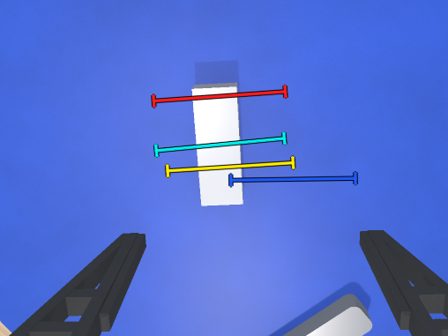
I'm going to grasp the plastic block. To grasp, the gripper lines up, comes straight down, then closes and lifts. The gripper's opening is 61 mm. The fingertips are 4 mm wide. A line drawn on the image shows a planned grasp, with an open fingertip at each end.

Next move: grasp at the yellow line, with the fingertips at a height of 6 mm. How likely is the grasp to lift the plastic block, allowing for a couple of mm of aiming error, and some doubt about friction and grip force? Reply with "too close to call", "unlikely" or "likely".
likely
